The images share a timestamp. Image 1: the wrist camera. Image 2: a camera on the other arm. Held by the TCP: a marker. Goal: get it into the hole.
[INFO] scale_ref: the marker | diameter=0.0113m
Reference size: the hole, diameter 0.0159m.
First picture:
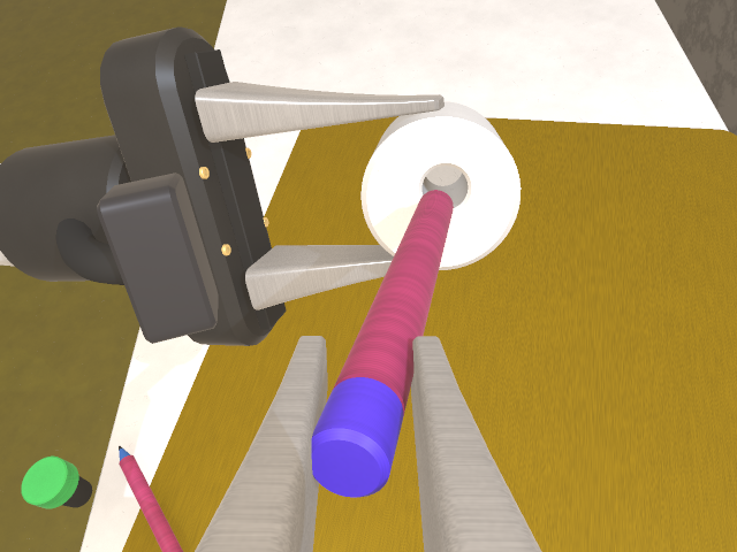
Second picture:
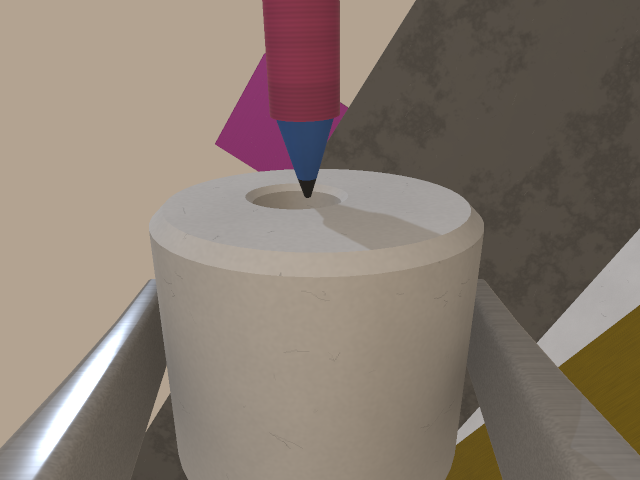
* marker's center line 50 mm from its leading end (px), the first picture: (422, 244)
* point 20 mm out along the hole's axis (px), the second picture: (295, 75)

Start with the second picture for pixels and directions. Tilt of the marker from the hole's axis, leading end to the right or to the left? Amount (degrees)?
right, 2 deg

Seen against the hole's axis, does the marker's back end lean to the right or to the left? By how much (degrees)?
left, 2 deg
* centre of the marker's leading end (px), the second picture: (307, 196)

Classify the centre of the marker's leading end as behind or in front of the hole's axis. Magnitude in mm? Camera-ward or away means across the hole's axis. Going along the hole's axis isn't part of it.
in front, 2 mm

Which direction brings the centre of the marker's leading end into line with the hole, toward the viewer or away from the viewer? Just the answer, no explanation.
away
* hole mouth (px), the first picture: (444, 189)
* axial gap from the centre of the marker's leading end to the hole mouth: 0 mm

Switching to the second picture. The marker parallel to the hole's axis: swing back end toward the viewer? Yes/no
no
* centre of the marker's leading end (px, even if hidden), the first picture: (439, 195)
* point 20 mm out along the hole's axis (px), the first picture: (446, 206)
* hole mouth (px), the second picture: (296, 195)
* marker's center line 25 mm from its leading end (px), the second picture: (302, 40)
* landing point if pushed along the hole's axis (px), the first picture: (439, 195)
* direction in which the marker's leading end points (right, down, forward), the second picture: [0.02, 0.90, 0.44]
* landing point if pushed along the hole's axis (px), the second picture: (307, 197)
